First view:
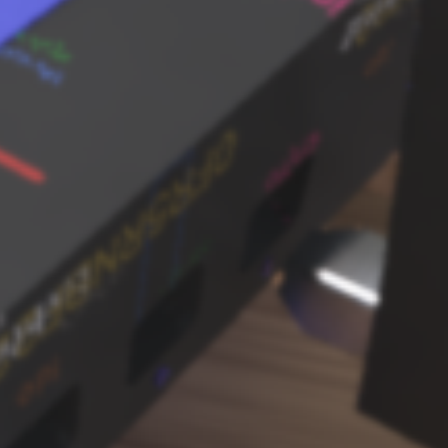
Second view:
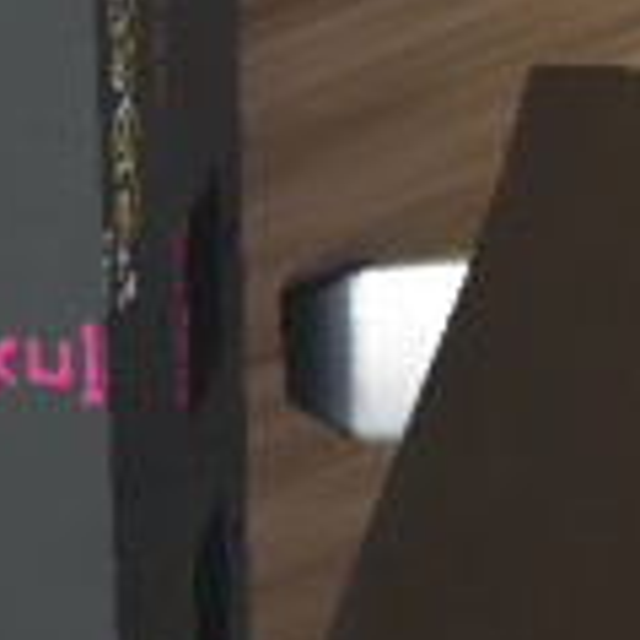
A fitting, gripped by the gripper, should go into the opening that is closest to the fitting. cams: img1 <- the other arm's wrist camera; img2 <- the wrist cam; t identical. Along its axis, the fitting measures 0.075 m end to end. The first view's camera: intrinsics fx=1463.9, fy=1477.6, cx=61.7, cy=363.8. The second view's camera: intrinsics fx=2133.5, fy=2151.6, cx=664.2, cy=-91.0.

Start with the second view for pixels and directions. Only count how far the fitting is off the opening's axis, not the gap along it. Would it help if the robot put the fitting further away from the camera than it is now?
No
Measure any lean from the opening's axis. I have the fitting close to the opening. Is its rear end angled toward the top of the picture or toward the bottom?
Top
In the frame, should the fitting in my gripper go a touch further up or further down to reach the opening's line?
up
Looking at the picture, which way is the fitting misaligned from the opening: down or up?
Down
